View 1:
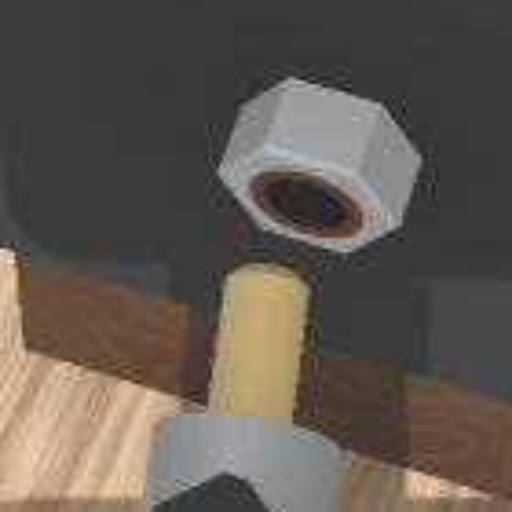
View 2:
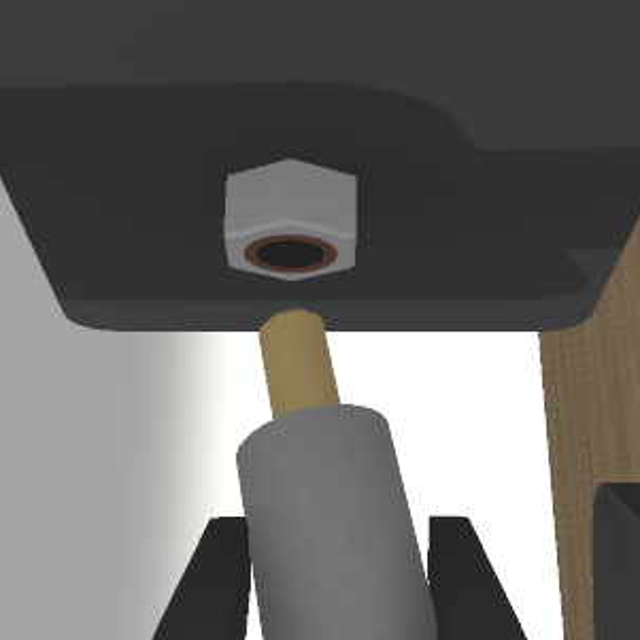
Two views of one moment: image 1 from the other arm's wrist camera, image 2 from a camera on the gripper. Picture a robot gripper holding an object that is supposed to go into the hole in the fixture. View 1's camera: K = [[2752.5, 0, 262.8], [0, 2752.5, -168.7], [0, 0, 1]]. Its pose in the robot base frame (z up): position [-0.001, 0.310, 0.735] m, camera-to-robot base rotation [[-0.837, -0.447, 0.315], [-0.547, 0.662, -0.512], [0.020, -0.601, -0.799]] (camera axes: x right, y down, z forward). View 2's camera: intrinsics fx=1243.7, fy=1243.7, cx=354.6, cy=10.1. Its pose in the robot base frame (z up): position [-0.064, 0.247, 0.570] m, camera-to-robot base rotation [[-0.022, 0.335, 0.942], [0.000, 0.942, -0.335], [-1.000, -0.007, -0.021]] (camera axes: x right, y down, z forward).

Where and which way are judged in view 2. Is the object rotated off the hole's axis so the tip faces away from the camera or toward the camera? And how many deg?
11 degrees away
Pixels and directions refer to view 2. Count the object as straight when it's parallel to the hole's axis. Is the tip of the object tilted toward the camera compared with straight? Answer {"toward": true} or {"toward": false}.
{"toward": false}
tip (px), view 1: (269, 273)
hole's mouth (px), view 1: (306, 204)
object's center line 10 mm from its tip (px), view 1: (248, 423)
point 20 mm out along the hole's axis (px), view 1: (209, 470)
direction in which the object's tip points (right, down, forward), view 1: [0.13, -0.89, 0.43]
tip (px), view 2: (289, 321)
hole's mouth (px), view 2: (290, 254)
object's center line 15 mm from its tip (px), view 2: (323, 494)
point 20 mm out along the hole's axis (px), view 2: (284, 498)
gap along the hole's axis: 5.7 mm
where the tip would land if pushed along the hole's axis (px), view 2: (290, 257)
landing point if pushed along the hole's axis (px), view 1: (295, 200)
